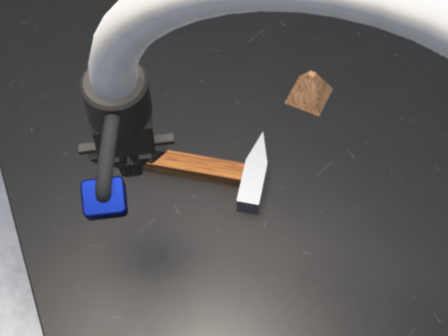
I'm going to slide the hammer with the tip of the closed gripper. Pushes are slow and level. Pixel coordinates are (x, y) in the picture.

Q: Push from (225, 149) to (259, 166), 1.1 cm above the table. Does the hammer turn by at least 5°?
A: Yes.
